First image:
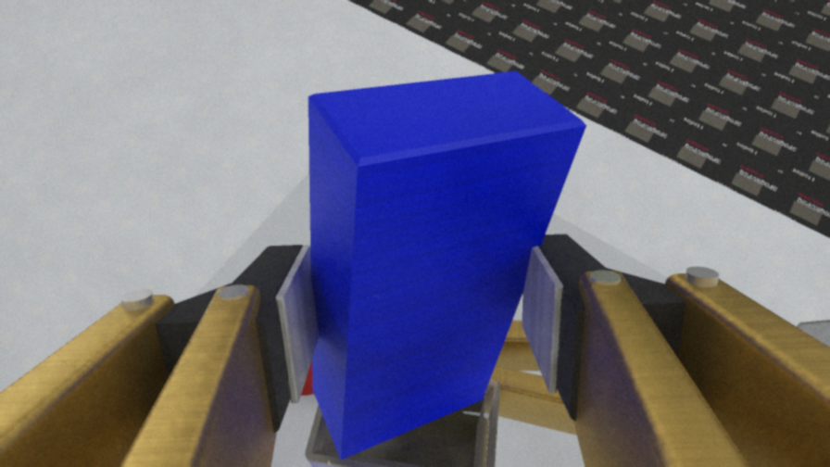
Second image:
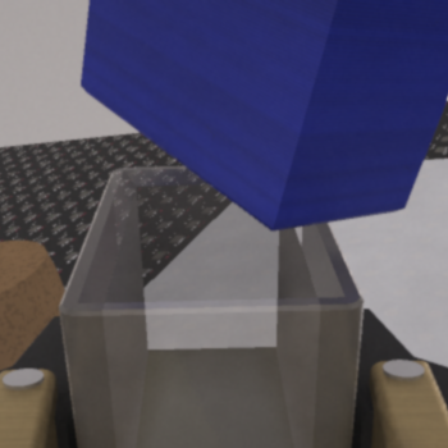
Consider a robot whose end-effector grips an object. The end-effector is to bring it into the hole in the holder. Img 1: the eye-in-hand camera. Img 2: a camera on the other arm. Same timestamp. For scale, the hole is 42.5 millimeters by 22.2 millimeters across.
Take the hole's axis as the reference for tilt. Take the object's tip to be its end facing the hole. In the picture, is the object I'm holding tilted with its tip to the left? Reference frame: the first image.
Yes

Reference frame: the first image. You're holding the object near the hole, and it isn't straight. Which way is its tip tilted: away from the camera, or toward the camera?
toward

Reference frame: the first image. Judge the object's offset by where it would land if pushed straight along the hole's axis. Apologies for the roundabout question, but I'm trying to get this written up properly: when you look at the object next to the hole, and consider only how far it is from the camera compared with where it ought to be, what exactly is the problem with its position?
It's too far from the camera

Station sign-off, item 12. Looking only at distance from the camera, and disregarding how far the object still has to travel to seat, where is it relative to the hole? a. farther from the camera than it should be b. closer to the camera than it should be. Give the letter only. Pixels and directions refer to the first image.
a

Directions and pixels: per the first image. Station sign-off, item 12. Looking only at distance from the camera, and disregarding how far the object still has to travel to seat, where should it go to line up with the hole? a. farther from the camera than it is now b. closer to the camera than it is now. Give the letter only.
b

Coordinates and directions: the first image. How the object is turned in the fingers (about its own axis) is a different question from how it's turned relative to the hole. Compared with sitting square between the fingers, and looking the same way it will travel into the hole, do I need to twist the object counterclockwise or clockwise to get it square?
clockwise

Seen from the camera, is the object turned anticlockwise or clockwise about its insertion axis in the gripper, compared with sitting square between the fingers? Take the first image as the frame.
Anticlockwise

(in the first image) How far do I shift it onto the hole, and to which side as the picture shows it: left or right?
1.4 mm to the right

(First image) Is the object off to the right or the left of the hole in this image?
The left

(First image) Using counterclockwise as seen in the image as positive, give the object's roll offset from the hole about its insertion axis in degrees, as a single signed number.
36
